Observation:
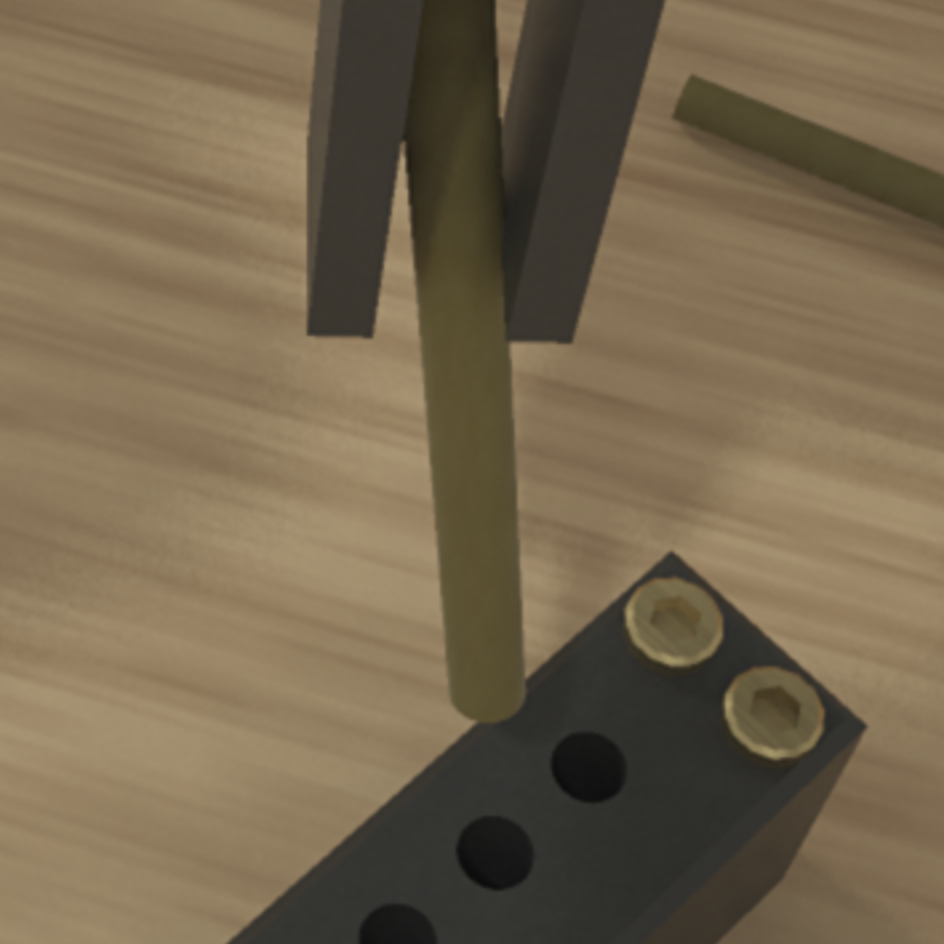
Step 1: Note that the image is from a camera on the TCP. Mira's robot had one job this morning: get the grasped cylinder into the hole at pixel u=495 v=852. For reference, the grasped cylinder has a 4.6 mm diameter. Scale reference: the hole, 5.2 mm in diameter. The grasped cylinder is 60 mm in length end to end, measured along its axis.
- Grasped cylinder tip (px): [487, 689]
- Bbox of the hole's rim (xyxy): [456, 815, 534, 890]
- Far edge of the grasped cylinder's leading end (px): [497, 658]
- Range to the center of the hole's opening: 18.4 cm
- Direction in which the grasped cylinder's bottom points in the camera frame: [0.12, 0.69, 0.72]
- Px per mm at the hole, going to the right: 15.4
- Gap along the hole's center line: 24.1 mm
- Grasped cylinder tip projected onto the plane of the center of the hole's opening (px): [445, 843]
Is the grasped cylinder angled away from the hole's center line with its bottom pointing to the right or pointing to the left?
Right
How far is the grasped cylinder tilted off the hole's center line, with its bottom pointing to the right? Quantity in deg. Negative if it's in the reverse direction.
10
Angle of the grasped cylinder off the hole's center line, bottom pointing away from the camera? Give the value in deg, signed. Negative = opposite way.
-5
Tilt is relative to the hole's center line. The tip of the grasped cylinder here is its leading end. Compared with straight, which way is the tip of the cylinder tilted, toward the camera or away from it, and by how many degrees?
Toward the camera, 5°
